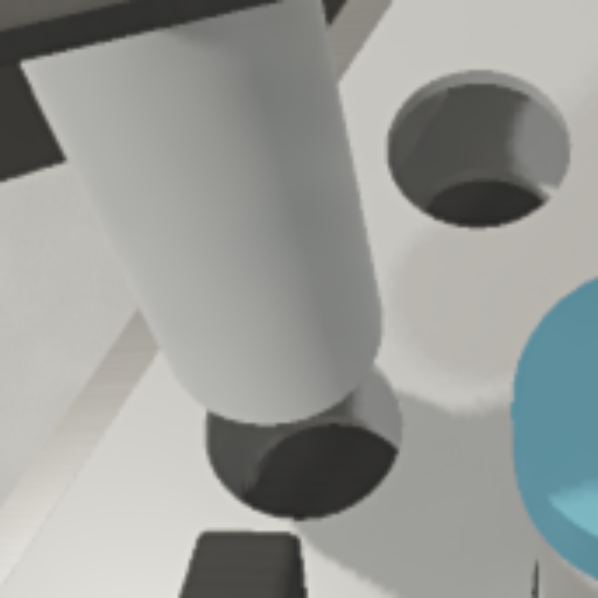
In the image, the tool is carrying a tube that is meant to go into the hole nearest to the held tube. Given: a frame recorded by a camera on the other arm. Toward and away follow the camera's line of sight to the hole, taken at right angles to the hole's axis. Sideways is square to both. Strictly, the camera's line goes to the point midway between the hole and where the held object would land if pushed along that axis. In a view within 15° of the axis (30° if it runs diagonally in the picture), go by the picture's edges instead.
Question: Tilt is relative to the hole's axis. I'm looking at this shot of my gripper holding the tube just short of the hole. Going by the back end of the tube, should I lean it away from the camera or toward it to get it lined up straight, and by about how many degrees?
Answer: Toward the camera, 3°
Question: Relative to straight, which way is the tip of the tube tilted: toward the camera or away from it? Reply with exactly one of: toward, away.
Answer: toward
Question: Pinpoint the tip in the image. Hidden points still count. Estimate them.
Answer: [274, 330]
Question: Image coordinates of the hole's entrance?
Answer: [303, 427]
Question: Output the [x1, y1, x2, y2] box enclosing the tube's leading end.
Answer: [176, 247, 372, 417]
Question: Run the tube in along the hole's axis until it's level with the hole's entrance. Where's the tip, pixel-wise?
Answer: [313, 435]
